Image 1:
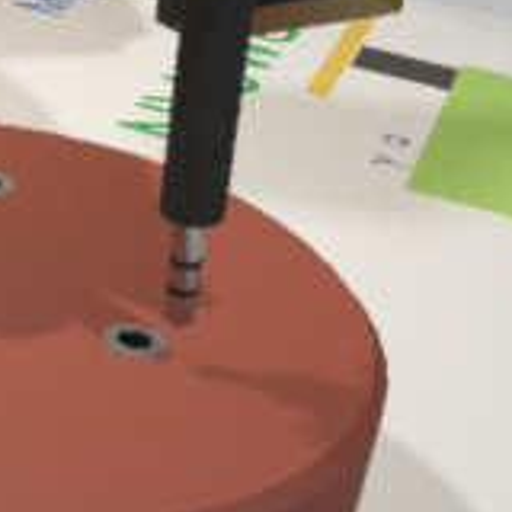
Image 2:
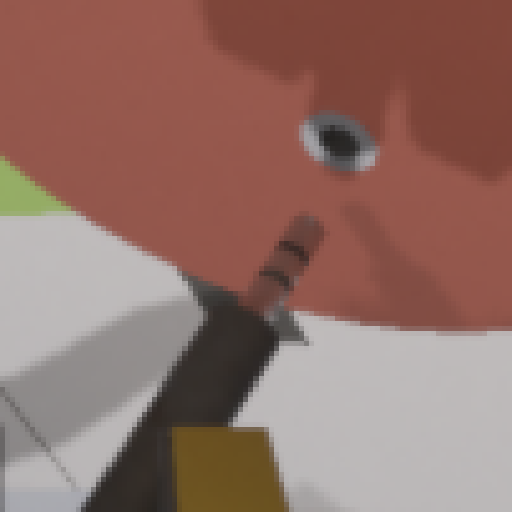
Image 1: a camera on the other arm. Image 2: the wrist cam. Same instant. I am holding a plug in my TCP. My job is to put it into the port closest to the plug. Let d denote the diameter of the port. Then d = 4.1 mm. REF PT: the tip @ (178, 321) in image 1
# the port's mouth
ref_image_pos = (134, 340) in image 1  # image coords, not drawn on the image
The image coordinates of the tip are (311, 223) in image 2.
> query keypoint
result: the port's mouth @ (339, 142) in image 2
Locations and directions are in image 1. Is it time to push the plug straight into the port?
No. Tilt the plug's tail end 3.3° right and 3.9° away from the camera, pivoting on its tip. Shift the plug 4 mm left and 4 mm away from the camera. Then push it straight in.
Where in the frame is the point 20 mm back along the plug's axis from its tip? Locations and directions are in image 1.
(198, 160)
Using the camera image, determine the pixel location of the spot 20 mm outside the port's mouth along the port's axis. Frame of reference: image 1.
(164, 181)
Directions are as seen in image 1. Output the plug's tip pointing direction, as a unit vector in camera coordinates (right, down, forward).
[-0.06, 0.82, 0.57]
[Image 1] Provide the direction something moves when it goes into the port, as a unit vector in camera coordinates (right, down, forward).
[-0.13, 0.85, 0.52]
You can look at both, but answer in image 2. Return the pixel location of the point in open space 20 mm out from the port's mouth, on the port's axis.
(260, 301)
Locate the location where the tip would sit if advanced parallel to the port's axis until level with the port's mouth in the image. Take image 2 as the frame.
(332, 182)
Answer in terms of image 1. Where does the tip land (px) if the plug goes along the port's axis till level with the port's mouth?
(169, 364)
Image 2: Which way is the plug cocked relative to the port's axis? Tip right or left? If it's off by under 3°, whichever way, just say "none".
Right
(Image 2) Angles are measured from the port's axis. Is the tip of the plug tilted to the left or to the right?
The tip is tilted to the right.
